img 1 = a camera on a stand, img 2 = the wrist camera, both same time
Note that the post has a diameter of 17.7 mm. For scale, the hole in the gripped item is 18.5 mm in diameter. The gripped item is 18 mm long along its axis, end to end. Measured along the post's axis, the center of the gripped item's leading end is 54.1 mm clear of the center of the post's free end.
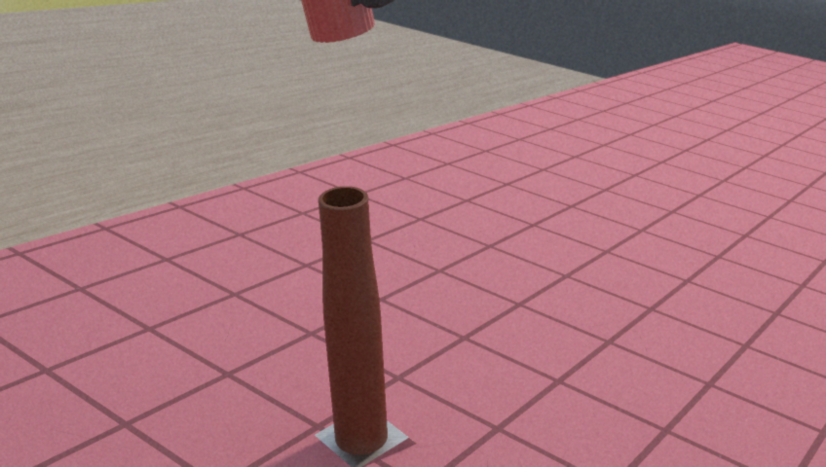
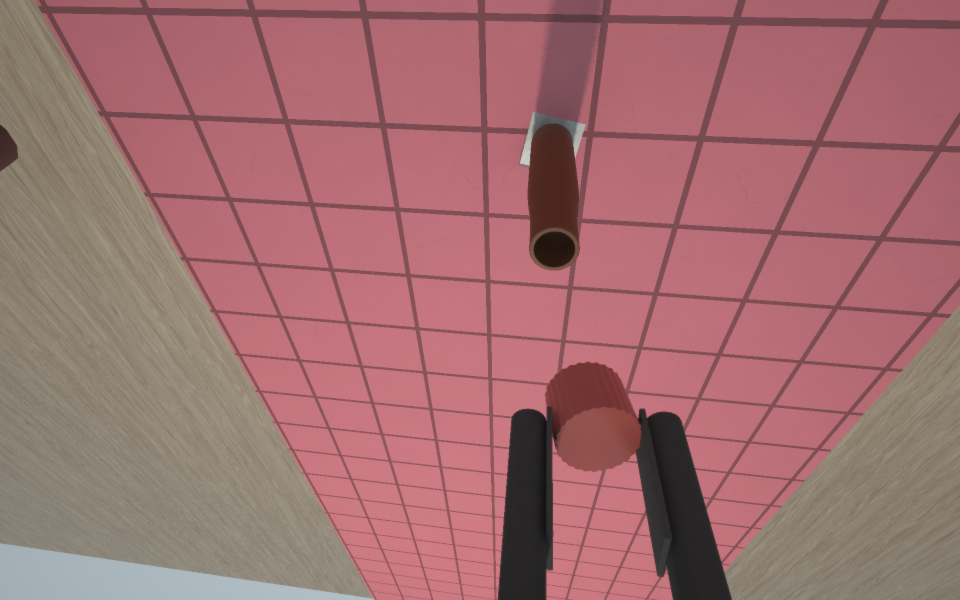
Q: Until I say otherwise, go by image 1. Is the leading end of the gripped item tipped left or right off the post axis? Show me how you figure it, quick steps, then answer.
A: Leading end at (342, 30)
10 mm back along its center line: (335, 1)
If it were straight, that would be at (340, 1)
The difference has a component of 5.0 px left
At about 3.02 px/mm, that's 5.0 / 3.02 = 1.7 mm
Its rear end leans asin(1.7 / 10) = 10° that way, so its leading end points right
So: Right
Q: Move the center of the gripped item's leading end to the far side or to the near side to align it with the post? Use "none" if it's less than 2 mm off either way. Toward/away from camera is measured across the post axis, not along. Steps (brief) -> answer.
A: Image 1: leading end at (342, 30), post at (343, 197)
Image 2: leading end at (583, 393), post at (554, 249)
Let g be the gap along the axis, d the offset away from image 1's camera, and s the offset to the right in image 1
s ≈ 4.0 mm
In image 1 it looks 56.0 mm out along the axis: 0.89 g + 0.46 d = 56.0
In image 2 it looks 7.4 mm across the axis (right is positive): 0.61 d - 0.79 s = 7.4
Solving: g = 54.0 mm, d = 17.3 mm
So: Near side
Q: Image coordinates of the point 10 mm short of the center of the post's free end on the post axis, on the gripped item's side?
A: (341, 171)
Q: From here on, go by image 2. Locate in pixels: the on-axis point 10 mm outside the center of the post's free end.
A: (554, 264)
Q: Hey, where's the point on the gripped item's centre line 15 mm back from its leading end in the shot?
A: (595, 430)
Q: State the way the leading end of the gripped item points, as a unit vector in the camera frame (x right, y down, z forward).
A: [-0.03, -0.49, 0.87]
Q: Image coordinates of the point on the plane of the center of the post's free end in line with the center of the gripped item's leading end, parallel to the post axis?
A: (575, 287)
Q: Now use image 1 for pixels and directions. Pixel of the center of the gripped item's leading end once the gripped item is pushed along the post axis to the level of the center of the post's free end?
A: (352, 174)
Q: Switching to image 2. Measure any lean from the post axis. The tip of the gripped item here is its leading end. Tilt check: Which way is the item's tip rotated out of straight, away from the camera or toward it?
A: The tip is rotated 4° away from the camera.
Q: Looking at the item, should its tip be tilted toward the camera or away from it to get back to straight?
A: toward
